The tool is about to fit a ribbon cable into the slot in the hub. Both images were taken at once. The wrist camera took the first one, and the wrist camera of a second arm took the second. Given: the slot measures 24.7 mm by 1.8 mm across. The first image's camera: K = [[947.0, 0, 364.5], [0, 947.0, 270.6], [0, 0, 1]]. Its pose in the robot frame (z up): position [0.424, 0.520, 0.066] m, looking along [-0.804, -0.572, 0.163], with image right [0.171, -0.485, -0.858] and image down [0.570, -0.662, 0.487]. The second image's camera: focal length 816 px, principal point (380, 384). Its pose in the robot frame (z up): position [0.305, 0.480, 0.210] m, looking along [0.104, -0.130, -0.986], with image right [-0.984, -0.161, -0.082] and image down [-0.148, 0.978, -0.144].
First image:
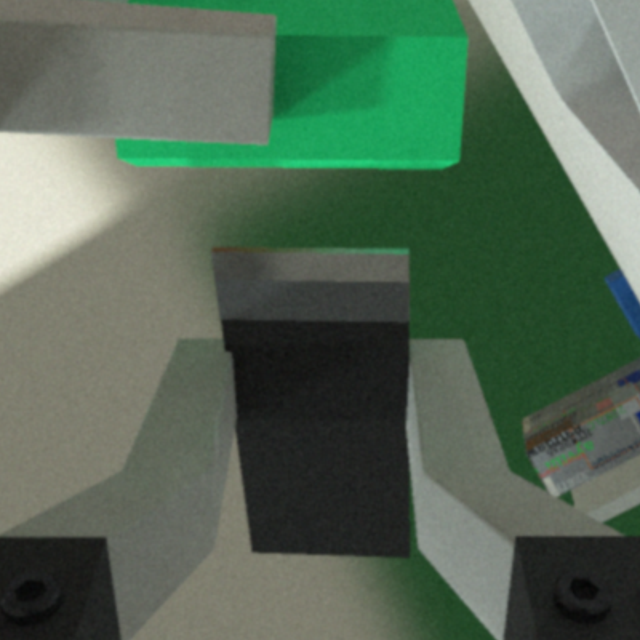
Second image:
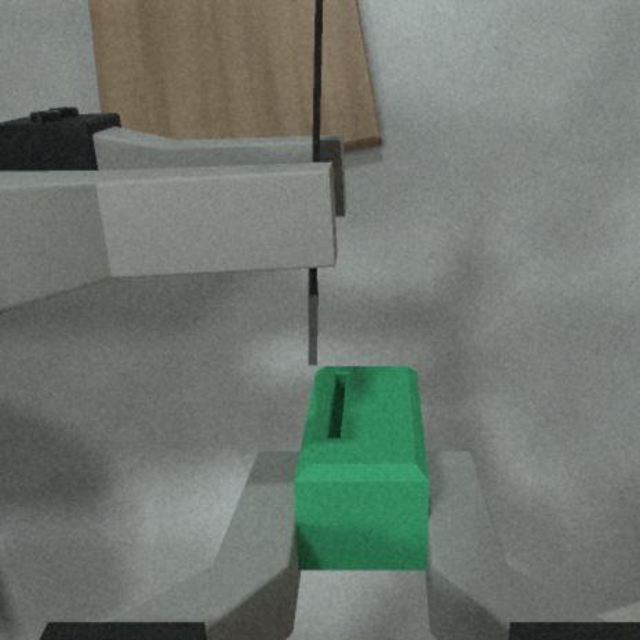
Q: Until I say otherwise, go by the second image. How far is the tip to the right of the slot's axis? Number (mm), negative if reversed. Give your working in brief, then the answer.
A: Tip at (311, 339), slot at (338, 402)
Gap along the axis ≈ 10.6 mm
Pushed straight in, it lands at (314, 403)
Its miss has a component of 24.1 px to the left
Scale that way ≈ 6.39 px/mm
Offset = 24.1 / 6.39 = 3.8 mm
=> -3.8
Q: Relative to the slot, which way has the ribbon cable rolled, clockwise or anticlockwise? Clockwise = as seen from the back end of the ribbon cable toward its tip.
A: Anticlockwise
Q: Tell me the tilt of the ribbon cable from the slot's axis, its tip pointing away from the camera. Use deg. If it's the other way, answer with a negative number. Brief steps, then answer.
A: If it were straight, the ribbon cable would be seen about 70° from end-on
It's seen about 73° from end-on
Its back end leans 73 - 70 = 3° further from the camera, so its tip points nearer to the camera
=> -3
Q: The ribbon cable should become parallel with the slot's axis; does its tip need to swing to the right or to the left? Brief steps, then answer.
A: Tip at (311, 339)
30 mm back along its center line: (316, 133)
If it were straight, that would be at (304, 134)
The difference has a component of 11.3 px to the right
At about 7.27 px/mm, that's 11.3 / 7.27 = 1.6 mm
Its back end leans asin(1.6 / 30) = 3° that way, so its tip points to the left
=> Right
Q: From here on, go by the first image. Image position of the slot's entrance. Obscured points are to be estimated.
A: (312, 157)
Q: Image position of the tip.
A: (309, 250)
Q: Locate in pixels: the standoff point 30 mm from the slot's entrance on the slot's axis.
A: (314, 364)
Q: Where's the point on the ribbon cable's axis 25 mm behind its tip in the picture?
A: (320, 408)
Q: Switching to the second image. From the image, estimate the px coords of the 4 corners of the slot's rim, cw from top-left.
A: (336, 372), (346, 372), (340, 437), (327, 437)
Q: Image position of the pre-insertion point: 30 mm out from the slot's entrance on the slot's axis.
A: (333, 210)
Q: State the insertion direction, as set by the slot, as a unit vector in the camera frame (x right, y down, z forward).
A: [0.00, 0.92, 0.39]
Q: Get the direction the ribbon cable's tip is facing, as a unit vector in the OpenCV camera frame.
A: [-0.05, 0.94, 0.35]
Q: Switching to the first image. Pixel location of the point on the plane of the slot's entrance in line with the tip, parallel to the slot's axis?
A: (308, 169)
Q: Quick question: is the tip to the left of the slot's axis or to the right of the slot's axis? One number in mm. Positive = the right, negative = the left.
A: -0.5
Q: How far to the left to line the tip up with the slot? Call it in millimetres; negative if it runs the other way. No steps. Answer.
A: -0.5
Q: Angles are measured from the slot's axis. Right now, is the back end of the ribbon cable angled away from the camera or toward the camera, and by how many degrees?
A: Away from the camera, 3 degrees
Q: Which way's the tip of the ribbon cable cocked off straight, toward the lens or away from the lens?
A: Toward
